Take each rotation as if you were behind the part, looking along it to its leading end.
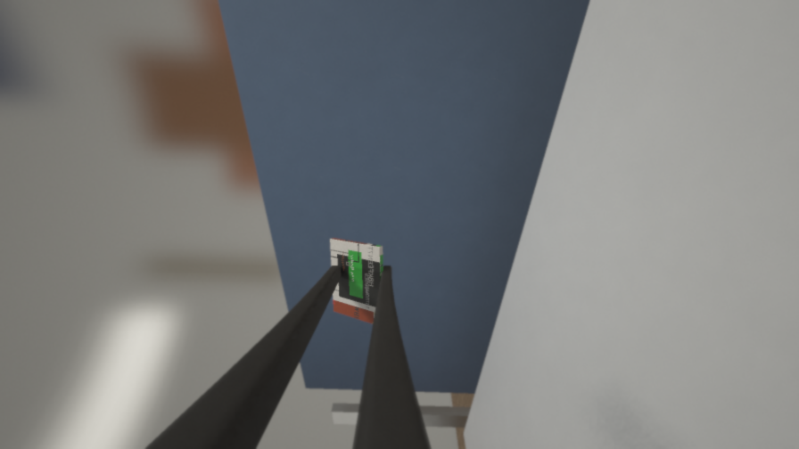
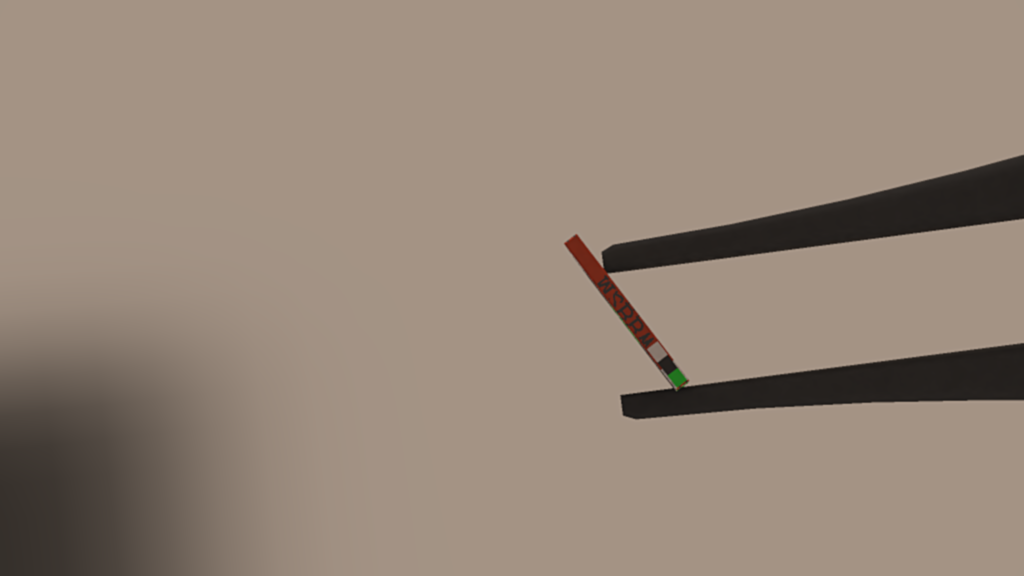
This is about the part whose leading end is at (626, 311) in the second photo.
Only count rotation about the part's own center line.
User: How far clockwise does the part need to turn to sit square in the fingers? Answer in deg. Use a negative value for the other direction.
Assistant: -30
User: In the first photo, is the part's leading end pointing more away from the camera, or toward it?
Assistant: away
